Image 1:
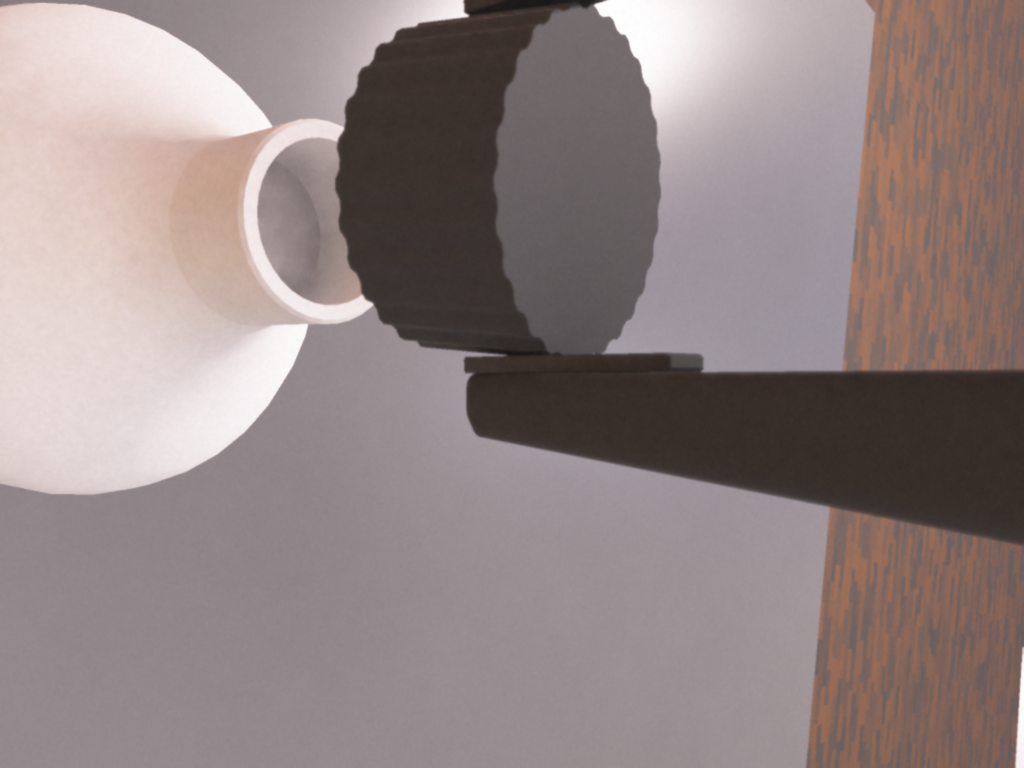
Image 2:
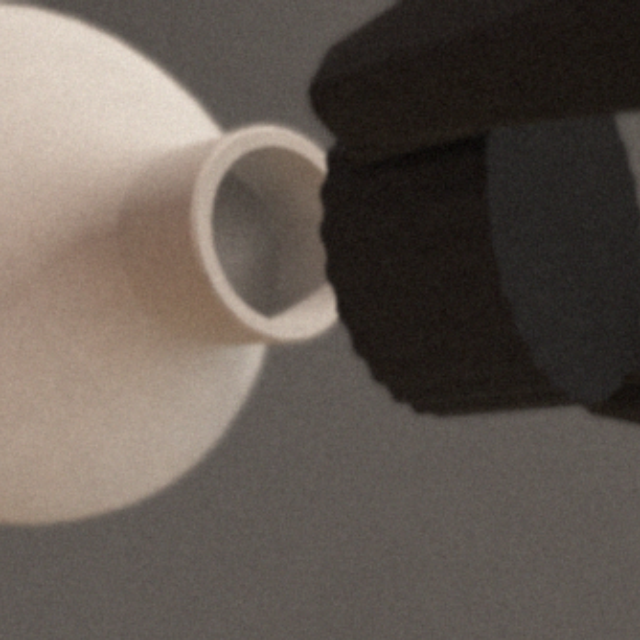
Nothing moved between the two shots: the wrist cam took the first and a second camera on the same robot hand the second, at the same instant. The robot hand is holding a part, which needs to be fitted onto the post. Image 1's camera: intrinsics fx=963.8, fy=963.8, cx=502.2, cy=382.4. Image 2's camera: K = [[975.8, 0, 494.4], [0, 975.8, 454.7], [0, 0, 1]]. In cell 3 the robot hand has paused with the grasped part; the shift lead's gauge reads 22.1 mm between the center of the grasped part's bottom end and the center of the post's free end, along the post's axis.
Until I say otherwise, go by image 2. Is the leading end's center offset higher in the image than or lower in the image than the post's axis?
lower

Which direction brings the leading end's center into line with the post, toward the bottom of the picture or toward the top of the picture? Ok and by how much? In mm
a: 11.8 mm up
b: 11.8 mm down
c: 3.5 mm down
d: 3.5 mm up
d

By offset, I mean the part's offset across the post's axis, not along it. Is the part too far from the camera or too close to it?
Too close to the camera, by 3.7 mm.

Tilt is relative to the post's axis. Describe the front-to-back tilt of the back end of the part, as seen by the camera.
Leaning away from the camera
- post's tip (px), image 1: (327, 222)
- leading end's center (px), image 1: (443, 190)
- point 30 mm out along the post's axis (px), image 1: (554, 189)
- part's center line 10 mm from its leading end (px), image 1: (545, 189)
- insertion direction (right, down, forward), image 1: [-0.75, -0.02, 0.66]
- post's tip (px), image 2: (285, 235)
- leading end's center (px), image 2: (427, 256)
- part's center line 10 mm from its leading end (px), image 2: (532, 236)
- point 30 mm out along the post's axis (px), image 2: (524, 198)
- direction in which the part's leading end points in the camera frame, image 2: [-0.85, 0.05, 0.52]
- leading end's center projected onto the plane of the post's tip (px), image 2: (263, 275)
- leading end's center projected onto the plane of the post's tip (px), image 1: (287, 215)

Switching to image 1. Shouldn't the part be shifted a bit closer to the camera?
No

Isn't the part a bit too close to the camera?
Yes
